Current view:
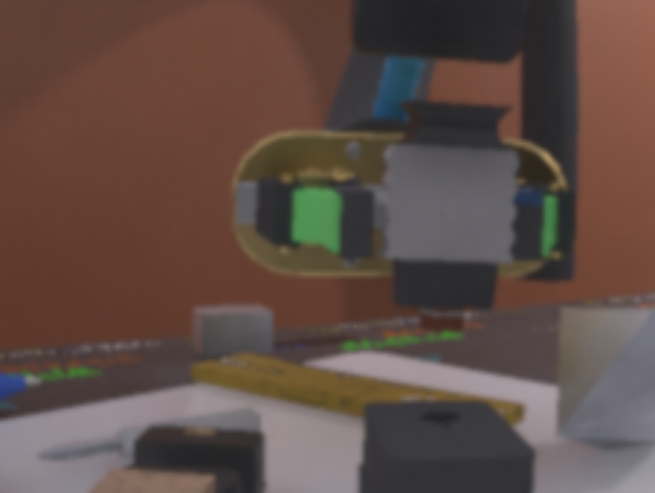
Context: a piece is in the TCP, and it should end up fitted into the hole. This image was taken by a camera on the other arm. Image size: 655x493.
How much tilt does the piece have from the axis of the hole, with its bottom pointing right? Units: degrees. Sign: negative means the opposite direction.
-1
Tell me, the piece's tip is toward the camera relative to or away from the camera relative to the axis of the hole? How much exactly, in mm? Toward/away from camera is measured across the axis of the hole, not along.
Can't tell exactly from this view: probably between 2.0 mm toward and 10.0 mm away. A closer look or another angle would help.
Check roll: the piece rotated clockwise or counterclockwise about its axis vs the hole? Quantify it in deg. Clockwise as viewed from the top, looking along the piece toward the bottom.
Unclear from this view: somewhere between 18° clockwise and 13° counterclockwise. I'd look again from closer, or from another side.
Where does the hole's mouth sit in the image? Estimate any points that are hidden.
[439, 416]
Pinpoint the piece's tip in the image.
[441, 328]
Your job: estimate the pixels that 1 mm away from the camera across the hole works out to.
1.0
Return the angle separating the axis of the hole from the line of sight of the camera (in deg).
75
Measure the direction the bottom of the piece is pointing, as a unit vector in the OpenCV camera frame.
[-0.06, 1.00, 0.08]
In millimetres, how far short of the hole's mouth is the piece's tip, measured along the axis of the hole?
23.7 mm
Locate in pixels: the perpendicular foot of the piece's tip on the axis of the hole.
[442, 328]
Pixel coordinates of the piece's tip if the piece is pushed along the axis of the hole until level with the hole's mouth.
[439, 416]
